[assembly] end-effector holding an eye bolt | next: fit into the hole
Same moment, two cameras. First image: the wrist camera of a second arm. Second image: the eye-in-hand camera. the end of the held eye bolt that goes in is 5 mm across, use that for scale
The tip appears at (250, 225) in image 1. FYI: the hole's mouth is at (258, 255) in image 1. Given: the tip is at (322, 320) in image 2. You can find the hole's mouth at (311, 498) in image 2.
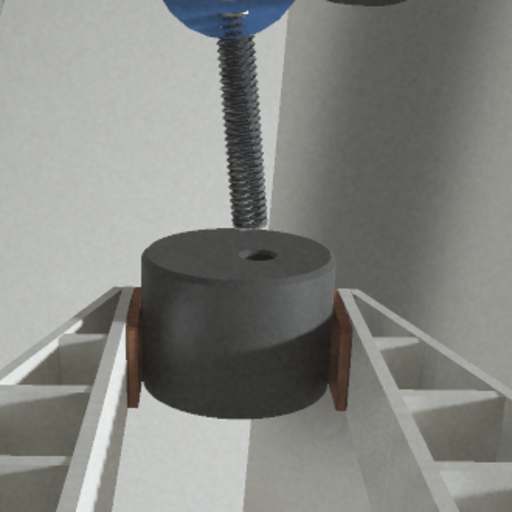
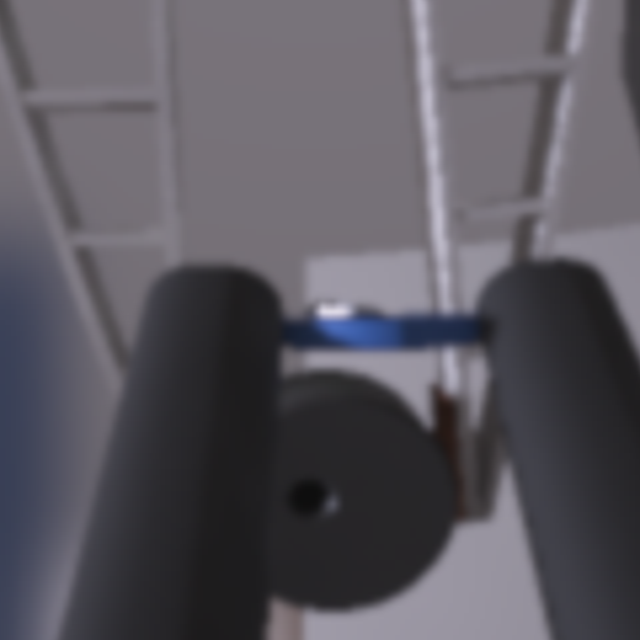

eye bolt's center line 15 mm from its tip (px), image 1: (241, 114)
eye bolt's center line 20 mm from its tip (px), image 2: (353, 326)
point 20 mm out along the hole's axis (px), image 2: (320, 541)
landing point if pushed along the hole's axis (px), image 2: (317, 309)
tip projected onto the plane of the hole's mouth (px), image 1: (247, 309)
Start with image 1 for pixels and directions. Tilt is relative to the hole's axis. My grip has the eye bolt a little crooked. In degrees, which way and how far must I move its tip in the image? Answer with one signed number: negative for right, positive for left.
5.9°
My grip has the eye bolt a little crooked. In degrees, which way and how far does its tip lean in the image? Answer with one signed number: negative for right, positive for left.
-5.9°
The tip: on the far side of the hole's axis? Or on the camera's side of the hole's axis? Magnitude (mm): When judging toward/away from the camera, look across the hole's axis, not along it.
26.9 mm to the camera's side
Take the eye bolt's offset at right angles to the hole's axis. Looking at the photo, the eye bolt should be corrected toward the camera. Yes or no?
No
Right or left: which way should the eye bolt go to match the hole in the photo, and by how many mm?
Right, 1.3 mm
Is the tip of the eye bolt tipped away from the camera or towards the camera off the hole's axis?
away
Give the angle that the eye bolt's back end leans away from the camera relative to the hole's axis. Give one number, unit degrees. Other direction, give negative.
-5.0
